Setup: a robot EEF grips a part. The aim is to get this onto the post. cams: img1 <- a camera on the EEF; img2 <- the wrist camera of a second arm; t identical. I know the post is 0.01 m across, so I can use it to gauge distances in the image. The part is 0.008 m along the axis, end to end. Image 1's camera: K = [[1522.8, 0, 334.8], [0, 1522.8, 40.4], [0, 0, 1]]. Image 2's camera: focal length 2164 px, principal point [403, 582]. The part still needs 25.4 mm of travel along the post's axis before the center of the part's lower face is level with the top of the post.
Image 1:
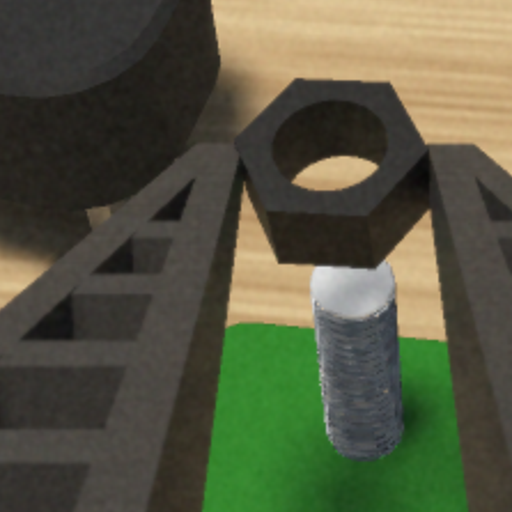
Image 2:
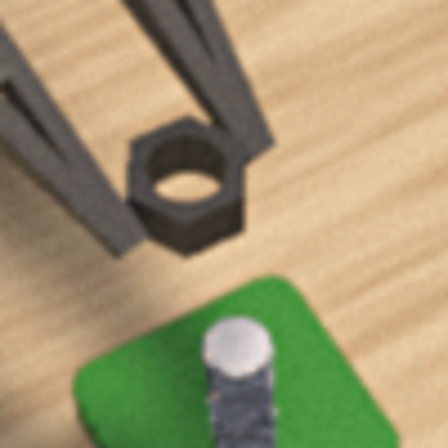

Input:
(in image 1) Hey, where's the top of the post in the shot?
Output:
[352, 281]

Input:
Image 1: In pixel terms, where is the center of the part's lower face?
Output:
[339, 200]

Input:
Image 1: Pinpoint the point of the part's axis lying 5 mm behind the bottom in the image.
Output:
[334, 167]

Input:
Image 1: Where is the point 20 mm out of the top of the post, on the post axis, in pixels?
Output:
[342, 166]

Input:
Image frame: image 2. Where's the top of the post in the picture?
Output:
[237, 344]

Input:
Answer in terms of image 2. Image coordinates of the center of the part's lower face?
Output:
[188, 206]

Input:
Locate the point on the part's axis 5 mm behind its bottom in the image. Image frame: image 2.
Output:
[187, 183]

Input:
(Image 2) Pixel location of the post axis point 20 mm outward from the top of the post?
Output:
[230, 269]

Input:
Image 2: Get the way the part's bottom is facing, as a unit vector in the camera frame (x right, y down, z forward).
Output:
[-0.05, 0.46, 0.88]

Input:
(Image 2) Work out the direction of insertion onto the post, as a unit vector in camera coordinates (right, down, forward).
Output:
[-0.03, 0.42, 0.91]

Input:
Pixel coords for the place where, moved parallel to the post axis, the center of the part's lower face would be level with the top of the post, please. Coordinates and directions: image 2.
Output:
[199, 305]

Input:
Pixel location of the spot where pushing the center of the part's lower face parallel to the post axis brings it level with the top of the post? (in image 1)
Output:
[353, 347]

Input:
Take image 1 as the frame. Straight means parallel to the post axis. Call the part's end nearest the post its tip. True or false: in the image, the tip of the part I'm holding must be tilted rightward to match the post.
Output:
False

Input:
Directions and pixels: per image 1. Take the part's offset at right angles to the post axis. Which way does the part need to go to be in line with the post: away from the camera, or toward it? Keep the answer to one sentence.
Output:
It needs to go away from the camera.

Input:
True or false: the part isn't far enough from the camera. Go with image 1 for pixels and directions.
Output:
True

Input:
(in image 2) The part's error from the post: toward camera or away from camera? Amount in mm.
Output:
Away from camera, 7 mm.

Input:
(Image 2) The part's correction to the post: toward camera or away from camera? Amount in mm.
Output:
Toward camera, 7 mm.
